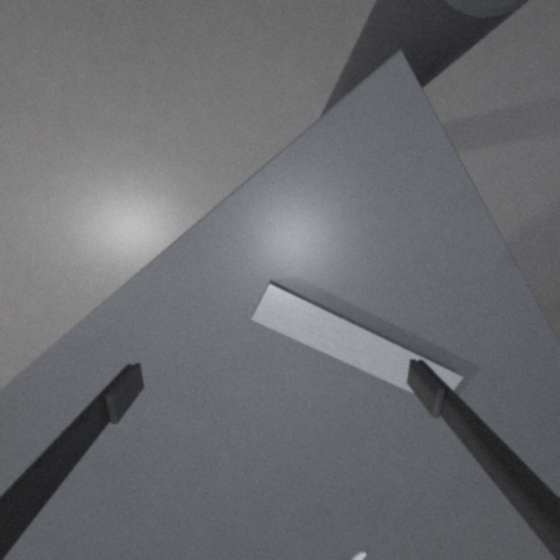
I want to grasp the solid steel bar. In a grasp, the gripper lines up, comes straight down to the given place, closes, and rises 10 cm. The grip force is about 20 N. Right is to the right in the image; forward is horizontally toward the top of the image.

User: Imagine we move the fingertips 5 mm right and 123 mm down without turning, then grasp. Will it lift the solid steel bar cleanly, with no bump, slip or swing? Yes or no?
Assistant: No

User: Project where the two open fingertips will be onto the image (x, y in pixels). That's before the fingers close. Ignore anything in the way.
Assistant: [220, 284] and [341, 283]

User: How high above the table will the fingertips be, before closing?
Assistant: 6 mm

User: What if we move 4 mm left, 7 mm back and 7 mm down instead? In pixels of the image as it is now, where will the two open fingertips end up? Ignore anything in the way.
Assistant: [142, 378] and [386, 374]

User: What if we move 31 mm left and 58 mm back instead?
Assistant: [88, 492] and [320, 486]

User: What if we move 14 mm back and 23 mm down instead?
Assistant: [170, 370] and [380, 367]

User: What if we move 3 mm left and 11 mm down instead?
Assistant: [147, 359] and [387, 355]

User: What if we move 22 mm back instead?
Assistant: [150, 423] and [400, 418]

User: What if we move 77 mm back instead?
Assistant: [166, 521] and [386, 515]

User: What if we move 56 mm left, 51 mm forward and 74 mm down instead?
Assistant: [97, 226] and [266, 225]
